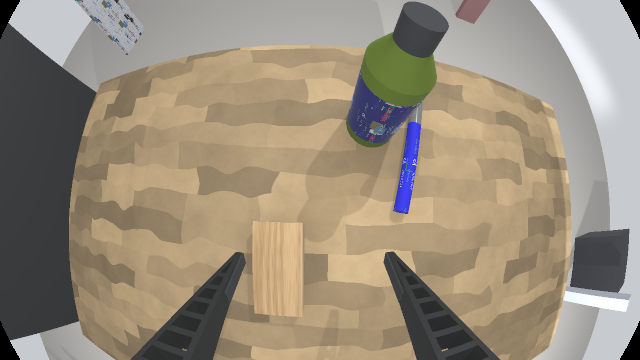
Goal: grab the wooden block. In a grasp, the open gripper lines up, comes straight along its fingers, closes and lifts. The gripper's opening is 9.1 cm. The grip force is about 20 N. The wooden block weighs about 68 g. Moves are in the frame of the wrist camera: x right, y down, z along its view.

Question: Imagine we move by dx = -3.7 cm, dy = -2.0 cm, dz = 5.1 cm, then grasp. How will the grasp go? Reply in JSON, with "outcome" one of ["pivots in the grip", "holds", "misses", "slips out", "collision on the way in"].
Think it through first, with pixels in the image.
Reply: Open fingertips: (224, 214) and (325, 216)
Their height above the table: 3.3 cm
Way in: clear.
Between the pads: nothing. They close 0.6 cm to the side of it.
Answer: {"outcome": "misses"}
